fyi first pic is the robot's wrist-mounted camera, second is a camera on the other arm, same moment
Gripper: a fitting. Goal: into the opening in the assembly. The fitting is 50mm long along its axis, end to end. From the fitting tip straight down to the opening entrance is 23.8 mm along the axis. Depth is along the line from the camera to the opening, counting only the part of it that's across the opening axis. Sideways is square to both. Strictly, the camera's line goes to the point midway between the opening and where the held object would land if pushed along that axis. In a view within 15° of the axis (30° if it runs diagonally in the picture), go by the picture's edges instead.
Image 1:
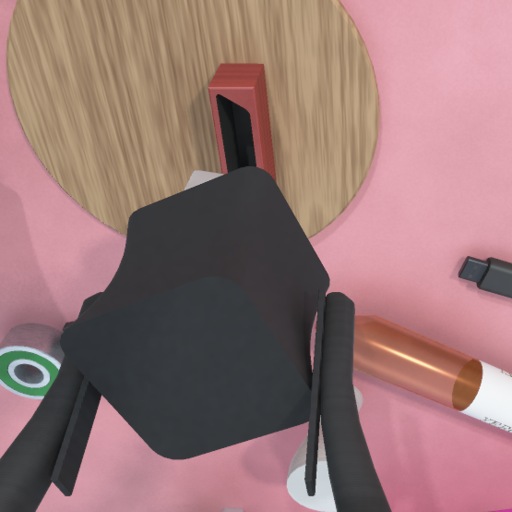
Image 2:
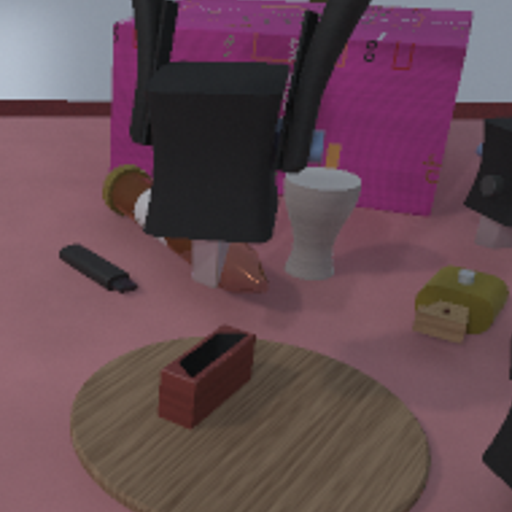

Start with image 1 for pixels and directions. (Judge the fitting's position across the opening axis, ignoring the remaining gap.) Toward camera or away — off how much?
2.0 mm away from the camera.

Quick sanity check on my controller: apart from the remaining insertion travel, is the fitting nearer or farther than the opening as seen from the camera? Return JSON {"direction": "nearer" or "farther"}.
{"direction": "farther"}

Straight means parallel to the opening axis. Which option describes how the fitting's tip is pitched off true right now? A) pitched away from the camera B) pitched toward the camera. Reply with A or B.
A

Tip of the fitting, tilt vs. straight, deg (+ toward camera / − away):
-2.8°

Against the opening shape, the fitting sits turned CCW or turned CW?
CCW

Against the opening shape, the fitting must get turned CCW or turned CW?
CW
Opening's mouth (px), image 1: (239, 152)
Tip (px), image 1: (243, 219)
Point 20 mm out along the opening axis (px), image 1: (223, 194)
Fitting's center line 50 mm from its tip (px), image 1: (194, 375)
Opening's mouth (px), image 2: (210, 350)
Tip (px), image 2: (210, 264)
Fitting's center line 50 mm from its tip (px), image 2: (219, 78)
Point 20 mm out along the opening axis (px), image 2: (216, 286)
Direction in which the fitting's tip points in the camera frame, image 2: [0.04, 0.87, 0.49]
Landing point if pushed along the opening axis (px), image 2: (203, 340)
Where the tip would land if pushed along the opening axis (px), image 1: (259, 167)

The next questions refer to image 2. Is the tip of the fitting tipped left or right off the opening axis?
Right

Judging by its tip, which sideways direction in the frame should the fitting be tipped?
Left
